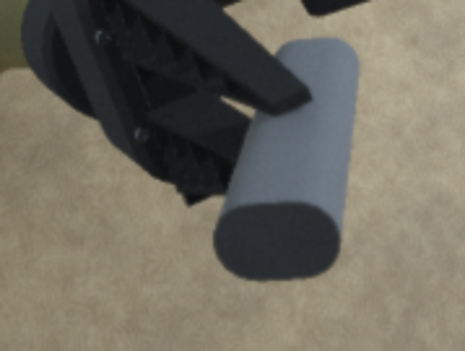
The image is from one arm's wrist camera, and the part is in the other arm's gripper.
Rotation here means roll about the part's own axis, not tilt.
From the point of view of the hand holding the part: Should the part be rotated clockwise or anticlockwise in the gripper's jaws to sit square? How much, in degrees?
Clockwise, 11.6 deg

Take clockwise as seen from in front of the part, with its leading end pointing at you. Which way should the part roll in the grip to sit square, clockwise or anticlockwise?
Anticlockwise

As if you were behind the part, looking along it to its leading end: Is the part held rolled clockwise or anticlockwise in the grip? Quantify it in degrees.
Anticlockwise, 11.6 deg

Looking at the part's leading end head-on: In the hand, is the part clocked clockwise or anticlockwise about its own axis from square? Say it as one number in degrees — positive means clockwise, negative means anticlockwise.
11.6
